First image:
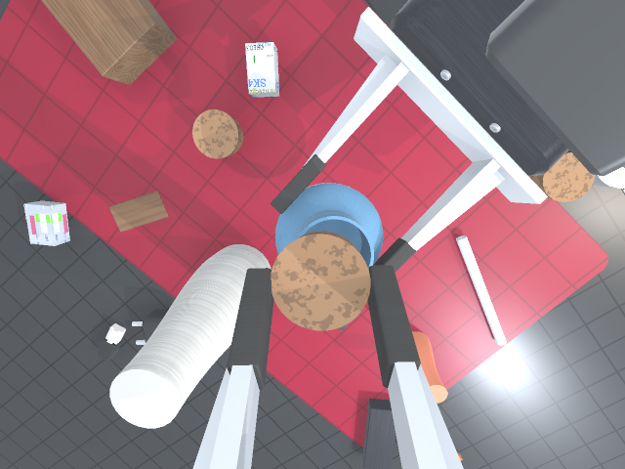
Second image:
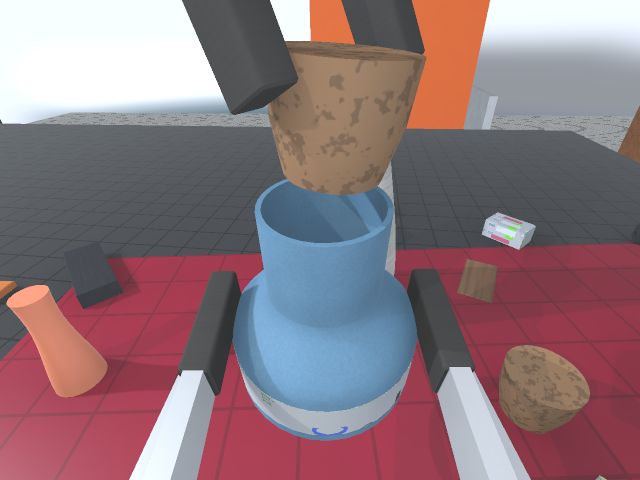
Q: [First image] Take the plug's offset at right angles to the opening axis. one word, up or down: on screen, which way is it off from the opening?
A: down

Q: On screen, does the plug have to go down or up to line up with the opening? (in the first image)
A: Up

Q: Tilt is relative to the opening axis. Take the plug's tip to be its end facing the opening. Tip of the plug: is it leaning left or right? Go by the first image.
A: Right.

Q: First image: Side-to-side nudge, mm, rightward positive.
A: 4.5 mm

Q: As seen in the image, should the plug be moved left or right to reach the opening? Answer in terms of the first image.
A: Right

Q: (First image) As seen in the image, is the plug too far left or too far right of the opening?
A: Too far left
